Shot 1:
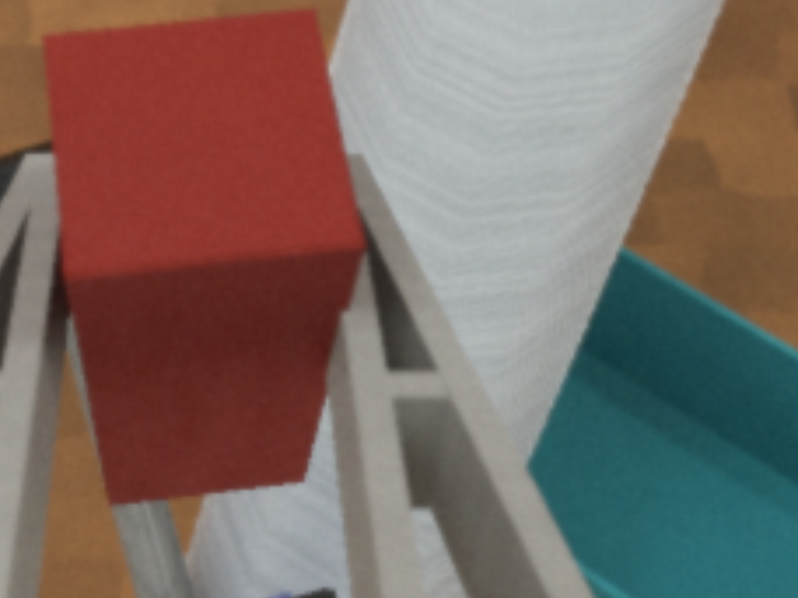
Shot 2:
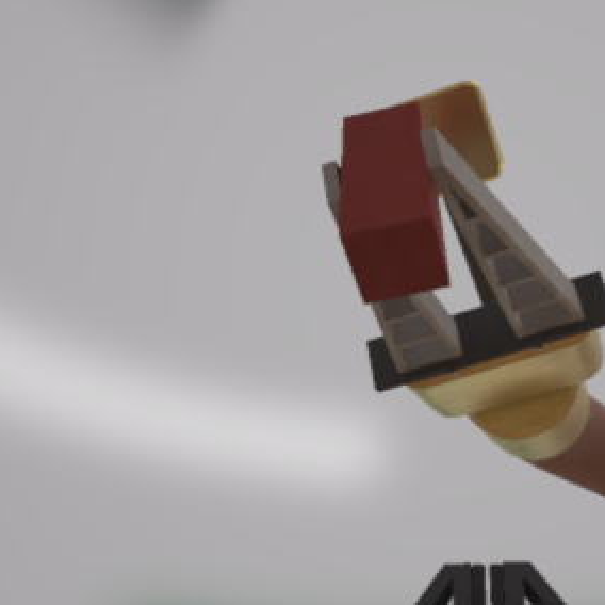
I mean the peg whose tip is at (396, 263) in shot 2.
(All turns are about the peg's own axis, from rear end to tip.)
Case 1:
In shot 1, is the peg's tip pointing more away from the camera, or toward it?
Away
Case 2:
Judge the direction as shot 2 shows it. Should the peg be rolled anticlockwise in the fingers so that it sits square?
Yes
